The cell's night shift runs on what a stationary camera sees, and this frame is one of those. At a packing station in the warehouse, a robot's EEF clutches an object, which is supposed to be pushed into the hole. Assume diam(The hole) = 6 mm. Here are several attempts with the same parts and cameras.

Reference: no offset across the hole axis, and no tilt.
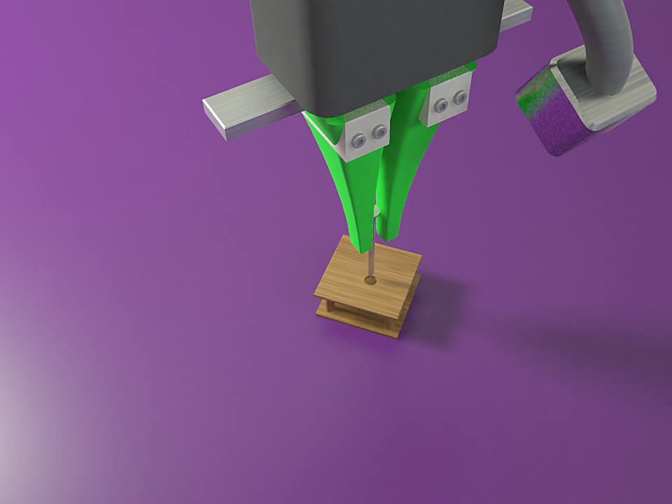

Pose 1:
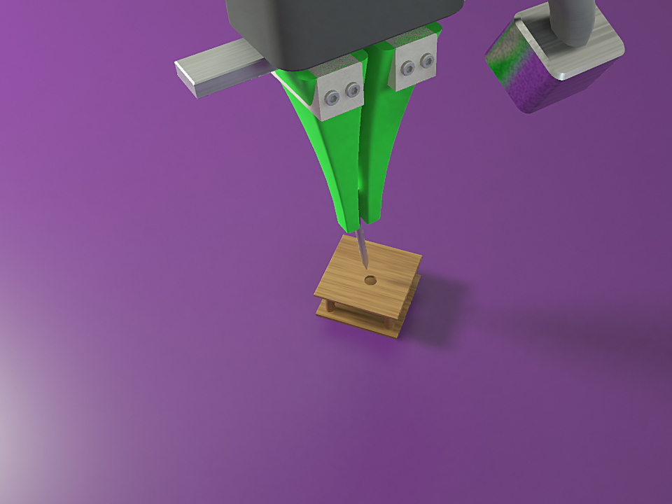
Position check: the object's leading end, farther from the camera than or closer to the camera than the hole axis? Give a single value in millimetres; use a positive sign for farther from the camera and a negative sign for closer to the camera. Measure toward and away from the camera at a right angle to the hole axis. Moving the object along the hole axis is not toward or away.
1.2
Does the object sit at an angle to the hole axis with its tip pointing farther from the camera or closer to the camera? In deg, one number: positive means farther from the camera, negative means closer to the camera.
-10.2
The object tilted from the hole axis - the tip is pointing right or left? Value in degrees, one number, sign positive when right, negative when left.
8.6
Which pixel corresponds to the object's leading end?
(366, 269)
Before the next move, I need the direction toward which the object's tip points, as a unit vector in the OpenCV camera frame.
[0.17, 0.76, 0.63]
